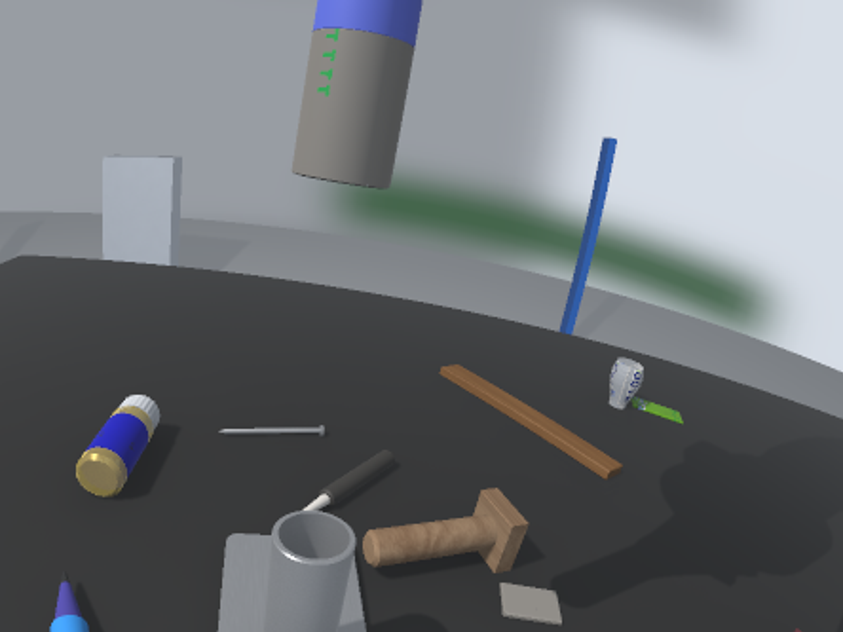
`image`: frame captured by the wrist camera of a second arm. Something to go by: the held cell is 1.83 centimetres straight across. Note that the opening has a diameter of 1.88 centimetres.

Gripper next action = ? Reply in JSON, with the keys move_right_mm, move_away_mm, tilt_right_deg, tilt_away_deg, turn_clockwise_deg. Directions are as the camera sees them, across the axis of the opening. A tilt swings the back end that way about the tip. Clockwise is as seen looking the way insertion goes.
{"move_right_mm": 4.0, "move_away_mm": 6.5, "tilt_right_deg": -3, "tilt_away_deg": -1, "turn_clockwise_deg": 0}
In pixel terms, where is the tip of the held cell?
(340,180)
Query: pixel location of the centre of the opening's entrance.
(314,535)
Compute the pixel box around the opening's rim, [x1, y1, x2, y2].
[278, 513, 350, 559]
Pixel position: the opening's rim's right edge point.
(350,539)
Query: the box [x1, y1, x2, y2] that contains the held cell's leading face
[291, 172, 389, 189]
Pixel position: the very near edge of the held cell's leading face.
(339,183)
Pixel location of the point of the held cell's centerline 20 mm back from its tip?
(357,77)
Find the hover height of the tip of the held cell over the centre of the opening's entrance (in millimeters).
87.7
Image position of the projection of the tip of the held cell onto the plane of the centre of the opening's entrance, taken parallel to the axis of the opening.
(296,549)
